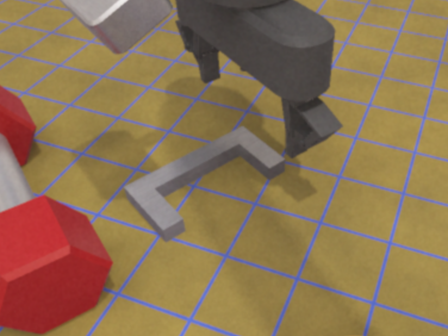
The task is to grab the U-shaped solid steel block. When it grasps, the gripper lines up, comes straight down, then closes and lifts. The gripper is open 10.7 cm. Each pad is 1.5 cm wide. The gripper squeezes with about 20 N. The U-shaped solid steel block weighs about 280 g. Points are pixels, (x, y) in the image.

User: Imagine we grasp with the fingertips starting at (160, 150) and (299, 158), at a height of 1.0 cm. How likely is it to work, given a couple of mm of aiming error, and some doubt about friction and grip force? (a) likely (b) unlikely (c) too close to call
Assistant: c
